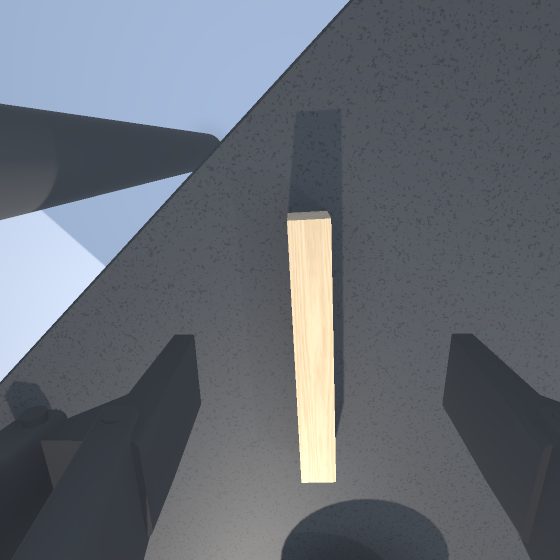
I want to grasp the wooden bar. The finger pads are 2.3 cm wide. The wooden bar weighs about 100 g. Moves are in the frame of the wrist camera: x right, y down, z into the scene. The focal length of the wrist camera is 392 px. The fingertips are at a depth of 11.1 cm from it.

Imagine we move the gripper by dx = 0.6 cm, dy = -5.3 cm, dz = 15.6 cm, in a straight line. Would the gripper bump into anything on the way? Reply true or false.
false

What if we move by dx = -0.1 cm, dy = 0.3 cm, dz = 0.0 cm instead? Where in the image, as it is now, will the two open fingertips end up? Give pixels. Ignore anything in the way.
[194, 382] and [443, 382]

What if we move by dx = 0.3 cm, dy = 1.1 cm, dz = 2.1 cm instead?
[218, 390] and [428, 390]
